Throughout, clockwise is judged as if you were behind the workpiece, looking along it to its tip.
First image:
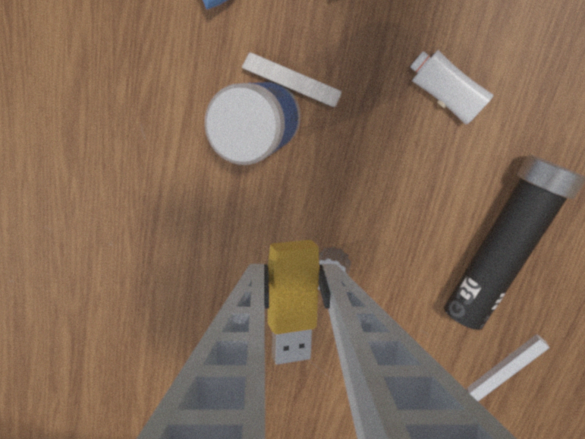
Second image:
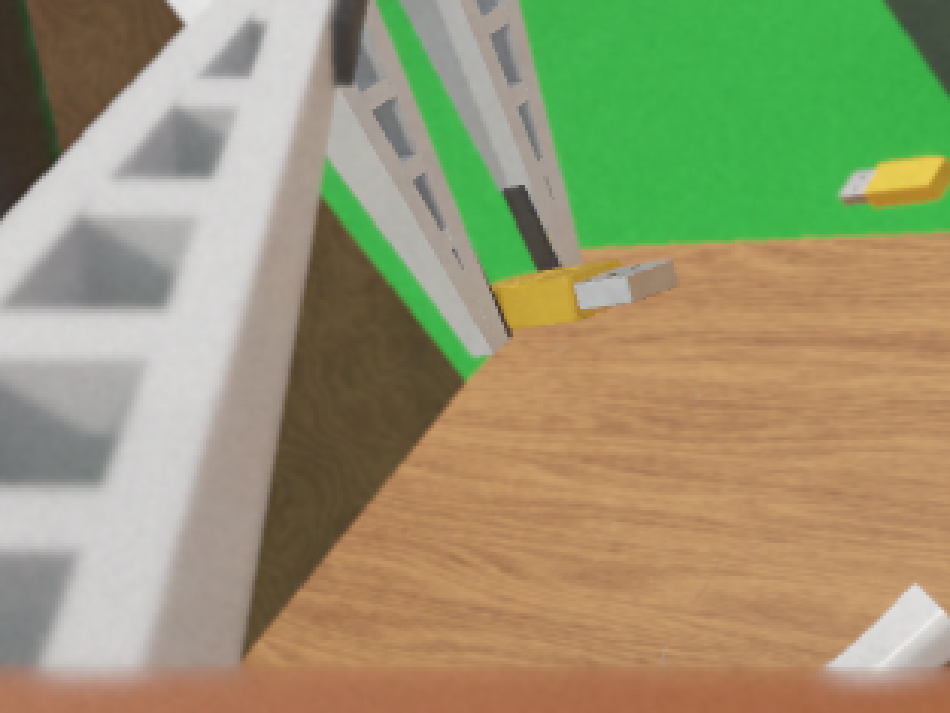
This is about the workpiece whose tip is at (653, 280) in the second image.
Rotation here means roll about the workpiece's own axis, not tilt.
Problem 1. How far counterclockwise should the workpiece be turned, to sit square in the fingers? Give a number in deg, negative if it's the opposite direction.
-15
